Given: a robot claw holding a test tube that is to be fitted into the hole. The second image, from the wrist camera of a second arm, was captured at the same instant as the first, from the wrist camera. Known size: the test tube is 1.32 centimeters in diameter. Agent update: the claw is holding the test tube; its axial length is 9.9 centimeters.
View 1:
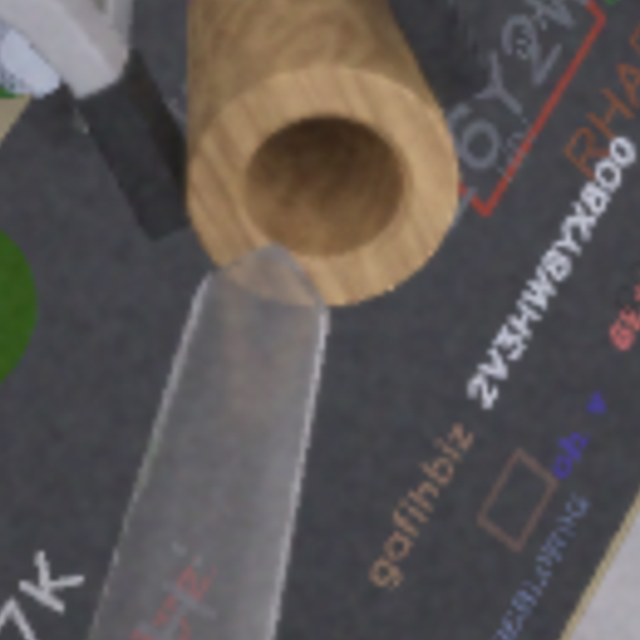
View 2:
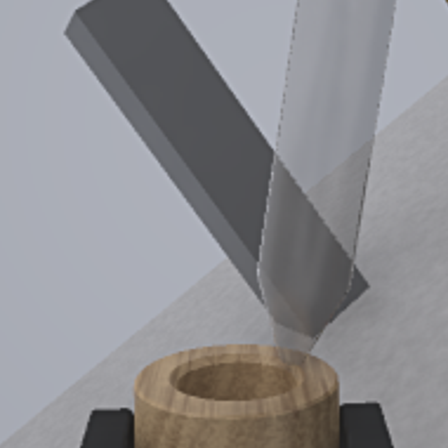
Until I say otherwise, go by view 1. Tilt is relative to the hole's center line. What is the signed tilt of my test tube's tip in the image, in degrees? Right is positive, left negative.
9°
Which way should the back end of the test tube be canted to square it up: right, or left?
It should be canted right.
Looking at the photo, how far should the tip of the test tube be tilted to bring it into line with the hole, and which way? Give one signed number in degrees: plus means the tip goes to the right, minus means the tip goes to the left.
-9°
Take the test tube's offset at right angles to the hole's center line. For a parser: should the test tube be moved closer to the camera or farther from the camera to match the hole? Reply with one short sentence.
It should be moved closer to the camera.
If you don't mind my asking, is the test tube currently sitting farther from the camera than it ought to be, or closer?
farther
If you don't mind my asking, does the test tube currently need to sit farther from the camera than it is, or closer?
closer
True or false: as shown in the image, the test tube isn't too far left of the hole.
False
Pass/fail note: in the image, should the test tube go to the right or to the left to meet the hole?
To the right
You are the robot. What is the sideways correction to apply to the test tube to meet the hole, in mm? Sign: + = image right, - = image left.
+5.8 mm
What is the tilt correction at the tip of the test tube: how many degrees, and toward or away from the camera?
2° toward the camera
